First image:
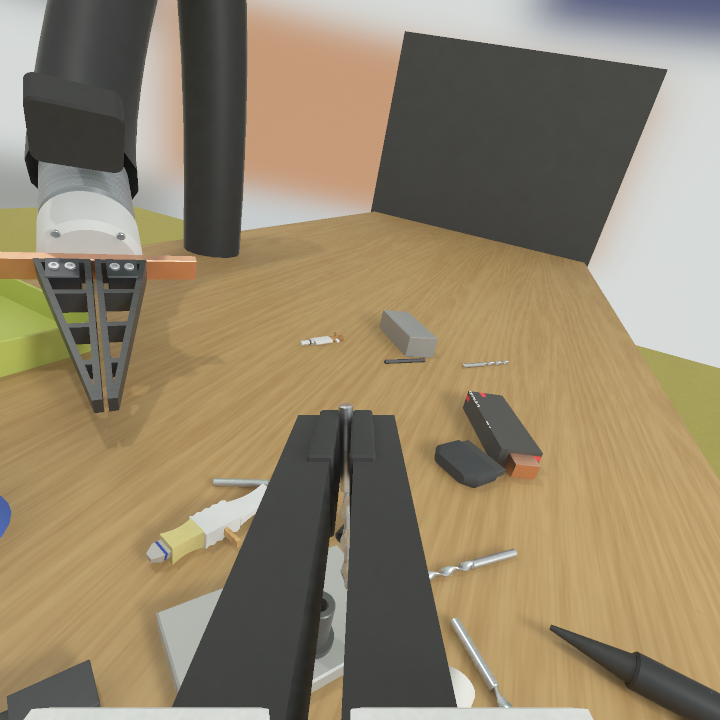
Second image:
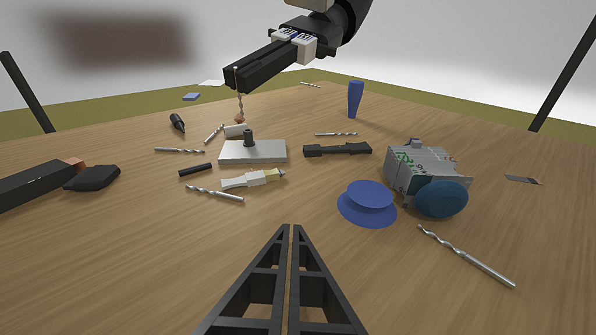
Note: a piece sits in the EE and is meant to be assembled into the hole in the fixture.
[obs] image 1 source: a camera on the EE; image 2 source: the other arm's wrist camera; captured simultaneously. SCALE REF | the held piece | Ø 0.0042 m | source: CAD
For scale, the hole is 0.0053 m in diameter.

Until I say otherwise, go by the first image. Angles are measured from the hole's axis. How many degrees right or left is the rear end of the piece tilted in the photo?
12.3° left.

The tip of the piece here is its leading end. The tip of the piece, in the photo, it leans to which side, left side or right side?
right

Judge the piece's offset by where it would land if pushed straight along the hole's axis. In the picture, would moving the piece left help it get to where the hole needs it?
Yes

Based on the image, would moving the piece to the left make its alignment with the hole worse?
No

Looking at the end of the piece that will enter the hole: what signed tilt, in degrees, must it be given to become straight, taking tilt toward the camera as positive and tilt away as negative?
-11.3°

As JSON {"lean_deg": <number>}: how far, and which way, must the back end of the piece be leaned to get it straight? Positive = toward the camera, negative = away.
{"lean_deg": 11.3}

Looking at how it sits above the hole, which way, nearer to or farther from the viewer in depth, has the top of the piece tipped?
Away from the viewer
